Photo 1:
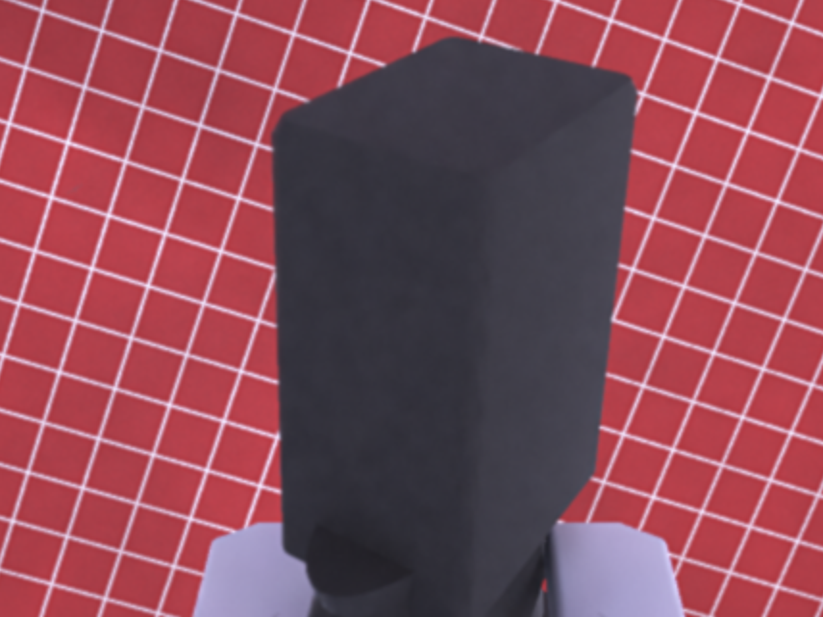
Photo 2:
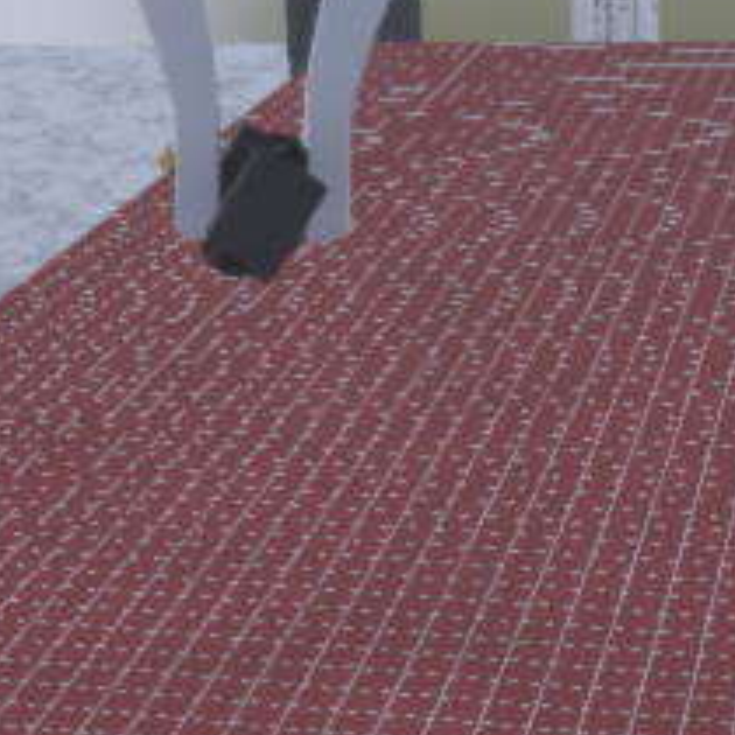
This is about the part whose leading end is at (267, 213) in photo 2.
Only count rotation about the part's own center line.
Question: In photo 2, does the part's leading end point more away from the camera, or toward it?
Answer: Toward
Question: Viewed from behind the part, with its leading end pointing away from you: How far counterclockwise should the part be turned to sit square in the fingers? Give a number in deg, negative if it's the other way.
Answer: -32
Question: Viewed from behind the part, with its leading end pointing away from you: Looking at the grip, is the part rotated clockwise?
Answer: No
